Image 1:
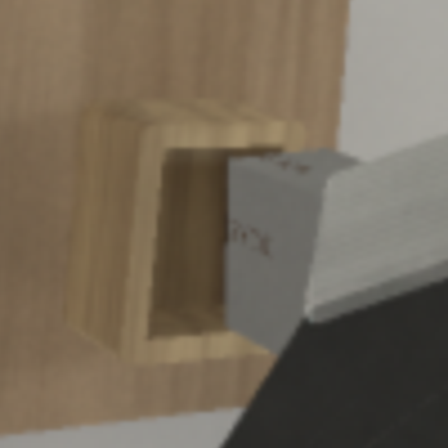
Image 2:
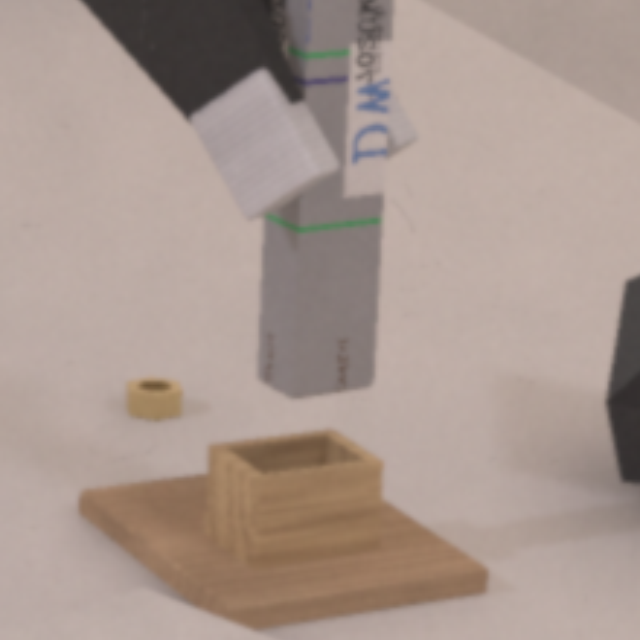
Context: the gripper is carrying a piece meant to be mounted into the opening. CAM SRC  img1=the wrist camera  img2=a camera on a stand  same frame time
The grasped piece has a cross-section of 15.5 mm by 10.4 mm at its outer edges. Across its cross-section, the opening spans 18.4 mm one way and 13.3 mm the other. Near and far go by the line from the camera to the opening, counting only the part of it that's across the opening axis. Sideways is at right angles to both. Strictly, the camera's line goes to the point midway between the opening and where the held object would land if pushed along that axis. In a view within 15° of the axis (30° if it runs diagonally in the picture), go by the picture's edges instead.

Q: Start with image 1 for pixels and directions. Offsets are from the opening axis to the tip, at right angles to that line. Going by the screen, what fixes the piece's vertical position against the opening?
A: Bring it lower

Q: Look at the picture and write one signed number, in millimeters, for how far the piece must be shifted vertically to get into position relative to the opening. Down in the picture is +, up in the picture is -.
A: +2.7 mm

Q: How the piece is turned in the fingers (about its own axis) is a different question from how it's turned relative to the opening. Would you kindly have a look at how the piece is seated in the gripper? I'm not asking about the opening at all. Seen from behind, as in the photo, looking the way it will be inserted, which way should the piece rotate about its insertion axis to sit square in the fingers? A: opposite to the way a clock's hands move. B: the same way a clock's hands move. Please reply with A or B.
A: A

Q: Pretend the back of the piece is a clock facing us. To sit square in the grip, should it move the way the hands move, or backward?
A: It should move backward, 27°.

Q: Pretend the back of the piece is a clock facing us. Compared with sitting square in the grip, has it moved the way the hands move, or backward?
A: It has moved the way the hands move, 27°.

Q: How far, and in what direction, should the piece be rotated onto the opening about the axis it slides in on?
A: 5 degrees clockwise
